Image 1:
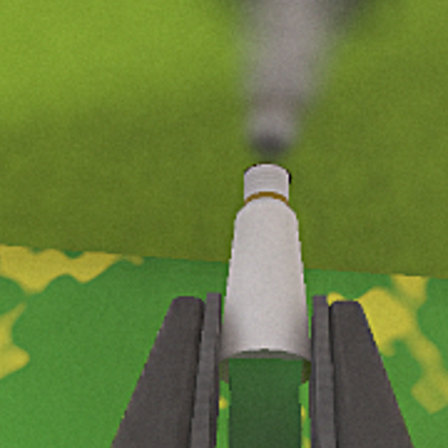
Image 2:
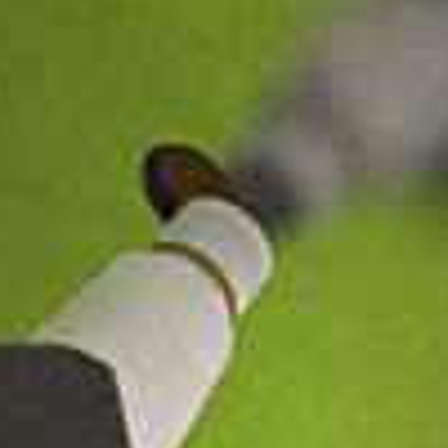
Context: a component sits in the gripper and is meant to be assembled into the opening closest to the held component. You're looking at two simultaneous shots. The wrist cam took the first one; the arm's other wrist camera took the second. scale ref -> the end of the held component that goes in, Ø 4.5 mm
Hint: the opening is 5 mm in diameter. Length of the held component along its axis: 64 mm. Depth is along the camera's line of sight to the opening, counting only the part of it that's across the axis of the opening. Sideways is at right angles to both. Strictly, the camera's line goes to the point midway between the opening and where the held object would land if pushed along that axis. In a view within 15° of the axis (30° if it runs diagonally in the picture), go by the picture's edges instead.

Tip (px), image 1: [266, 176]
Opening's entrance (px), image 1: [267, 177]
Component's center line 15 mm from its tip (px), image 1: [265, 308]
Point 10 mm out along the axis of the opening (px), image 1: [259, 261]
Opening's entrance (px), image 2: [188, 192]
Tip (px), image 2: [225, 241]
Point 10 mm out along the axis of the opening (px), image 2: [70, 319]
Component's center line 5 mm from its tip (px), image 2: [168, 312]
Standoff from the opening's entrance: 2 mm
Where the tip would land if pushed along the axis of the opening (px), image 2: [245, 218]
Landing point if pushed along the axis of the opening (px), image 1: [268, 161]
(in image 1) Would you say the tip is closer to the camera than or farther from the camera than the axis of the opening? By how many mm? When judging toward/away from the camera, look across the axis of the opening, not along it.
3 mm closer
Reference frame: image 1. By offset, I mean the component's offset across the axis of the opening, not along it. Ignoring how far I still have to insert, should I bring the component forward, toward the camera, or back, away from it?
I should bring it back.
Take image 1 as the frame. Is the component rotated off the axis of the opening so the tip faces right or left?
Left
